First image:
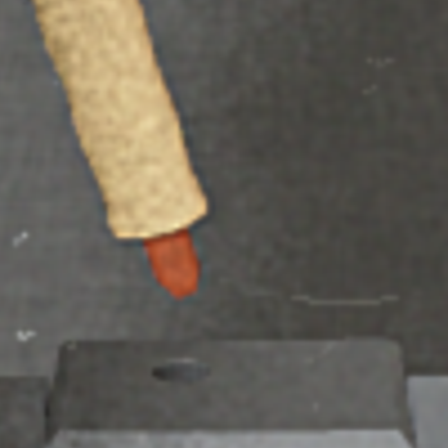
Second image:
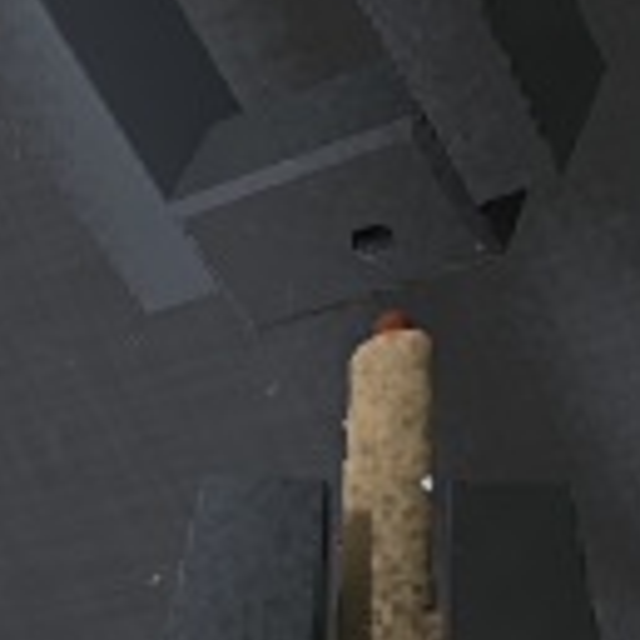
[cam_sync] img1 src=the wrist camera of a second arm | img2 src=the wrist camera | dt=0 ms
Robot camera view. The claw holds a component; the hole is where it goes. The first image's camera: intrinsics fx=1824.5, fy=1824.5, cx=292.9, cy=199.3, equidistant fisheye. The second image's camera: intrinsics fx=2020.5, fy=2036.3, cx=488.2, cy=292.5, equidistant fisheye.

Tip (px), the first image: (185, 292)
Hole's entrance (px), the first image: (181, 371)
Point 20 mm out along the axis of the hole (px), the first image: (177, 159)
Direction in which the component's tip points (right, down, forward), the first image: [0.26, 0.86, 0.45]
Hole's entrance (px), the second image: (373, 241)
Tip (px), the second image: (392, 316)
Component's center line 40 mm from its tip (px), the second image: (385, 573)
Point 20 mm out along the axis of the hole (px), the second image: (316, 373)
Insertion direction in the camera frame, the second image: [0.21, -0.61, 0.76]
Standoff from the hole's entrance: 4.2 mm
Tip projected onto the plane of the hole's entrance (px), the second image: (403, 290)
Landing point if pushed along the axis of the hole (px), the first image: (185, 334)

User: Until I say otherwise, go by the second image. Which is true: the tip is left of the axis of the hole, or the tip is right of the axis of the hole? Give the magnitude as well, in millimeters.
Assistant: Right, 4.6 mm

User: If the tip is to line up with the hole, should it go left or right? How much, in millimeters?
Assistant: Left, 4.6 mm

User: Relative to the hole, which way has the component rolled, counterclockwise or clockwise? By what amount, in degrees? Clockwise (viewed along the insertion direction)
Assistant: Can't tell exactly from this view: probably between 17 deg clockwise and 12 deg counterclockwise. A closer look or another angle would help.

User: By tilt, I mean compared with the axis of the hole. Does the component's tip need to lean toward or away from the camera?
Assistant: It needs to lean toward the camera.

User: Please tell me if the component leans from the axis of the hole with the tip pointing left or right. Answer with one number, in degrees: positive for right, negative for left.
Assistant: -10

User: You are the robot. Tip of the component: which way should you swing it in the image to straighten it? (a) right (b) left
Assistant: a

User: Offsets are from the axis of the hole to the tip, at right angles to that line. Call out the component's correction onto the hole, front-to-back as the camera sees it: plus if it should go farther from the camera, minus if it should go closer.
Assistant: -4.3 mm

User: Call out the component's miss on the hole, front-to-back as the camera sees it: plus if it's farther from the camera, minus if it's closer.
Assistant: +4.3 mm
